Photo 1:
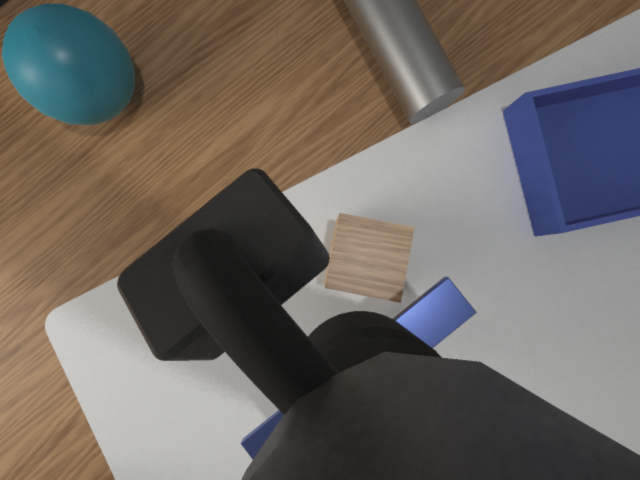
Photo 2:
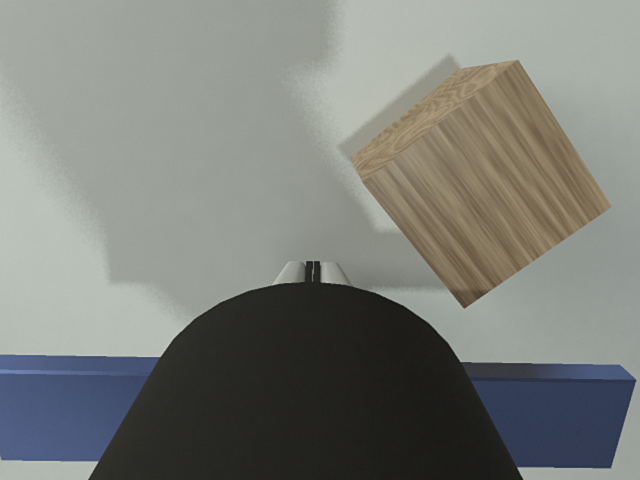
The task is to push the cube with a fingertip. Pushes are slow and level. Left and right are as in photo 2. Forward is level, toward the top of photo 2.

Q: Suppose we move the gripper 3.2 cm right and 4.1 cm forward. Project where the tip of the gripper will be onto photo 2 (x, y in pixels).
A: [414, 160]

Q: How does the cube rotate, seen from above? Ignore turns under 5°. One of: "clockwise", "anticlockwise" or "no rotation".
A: clockwise

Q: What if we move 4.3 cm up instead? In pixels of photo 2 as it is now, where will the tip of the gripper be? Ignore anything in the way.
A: [311, 349]

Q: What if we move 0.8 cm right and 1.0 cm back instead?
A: [335, 308]
